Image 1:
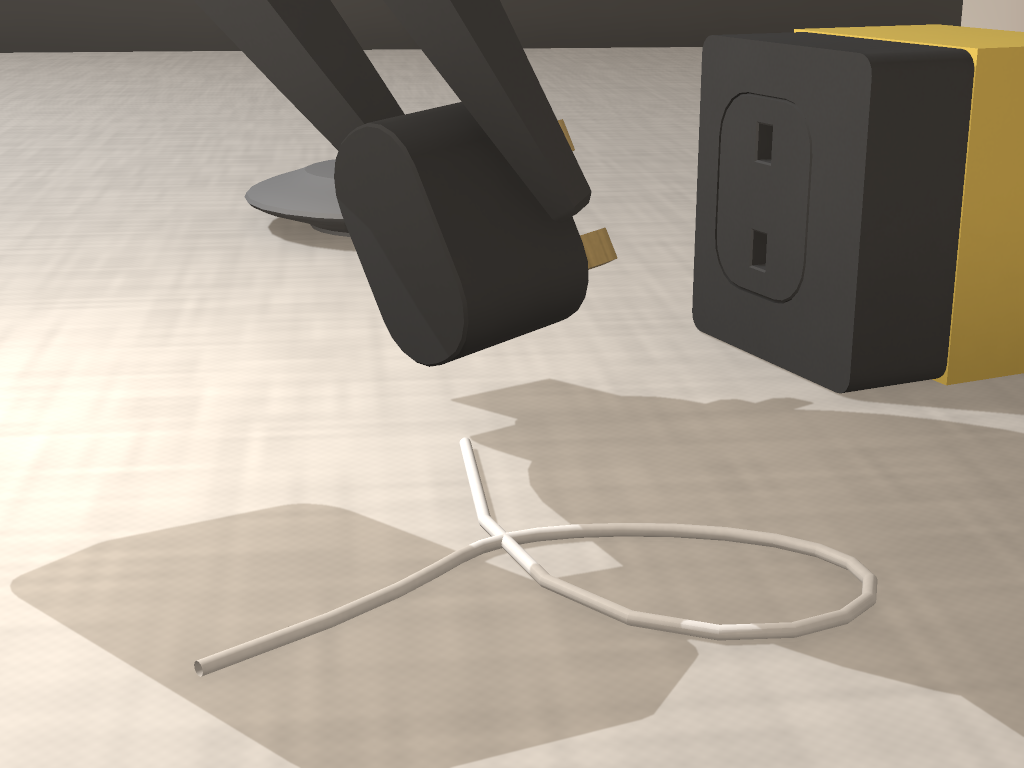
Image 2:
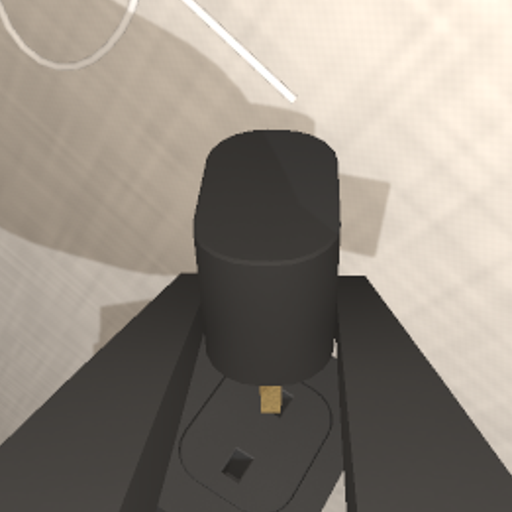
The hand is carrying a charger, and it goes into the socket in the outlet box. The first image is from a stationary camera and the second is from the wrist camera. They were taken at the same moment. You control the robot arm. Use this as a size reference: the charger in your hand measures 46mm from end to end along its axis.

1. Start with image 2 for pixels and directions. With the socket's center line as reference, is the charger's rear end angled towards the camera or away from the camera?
Away
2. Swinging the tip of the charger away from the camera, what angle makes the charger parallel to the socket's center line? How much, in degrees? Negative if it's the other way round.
8
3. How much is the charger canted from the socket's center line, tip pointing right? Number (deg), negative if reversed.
16
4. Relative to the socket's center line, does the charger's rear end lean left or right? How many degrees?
Left, 16 degrees
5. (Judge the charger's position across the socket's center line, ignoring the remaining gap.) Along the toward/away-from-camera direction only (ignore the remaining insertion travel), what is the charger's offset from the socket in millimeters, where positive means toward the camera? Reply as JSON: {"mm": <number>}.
{"mm": 4}
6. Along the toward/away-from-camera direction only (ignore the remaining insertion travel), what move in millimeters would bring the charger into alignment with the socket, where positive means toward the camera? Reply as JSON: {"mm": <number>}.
{"mm": -4}
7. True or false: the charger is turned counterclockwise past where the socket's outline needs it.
True
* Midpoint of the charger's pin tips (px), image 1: (585, 191)
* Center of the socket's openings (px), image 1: (760, 197)
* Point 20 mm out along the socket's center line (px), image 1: (676, 204)
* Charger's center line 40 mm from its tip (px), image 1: (423, 239)
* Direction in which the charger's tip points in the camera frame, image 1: [0.74, -0.29, 0.61]
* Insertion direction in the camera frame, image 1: [0.91, -0.12, 0.40]
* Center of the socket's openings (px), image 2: (258, 432)
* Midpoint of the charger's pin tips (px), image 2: (273, 363)
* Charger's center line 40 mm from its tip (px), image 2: (270, 214)
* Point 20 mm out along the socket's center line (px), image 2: (273, 398)
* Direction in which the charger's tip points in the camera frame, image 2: [0.00, 0.76, 0.65]
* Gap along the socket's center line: 4.2 cm
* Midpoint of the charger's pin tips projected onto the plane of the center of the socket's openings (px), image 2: (241, 440)
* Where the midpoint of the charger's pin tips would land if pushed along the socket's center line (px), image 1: (769, 176)
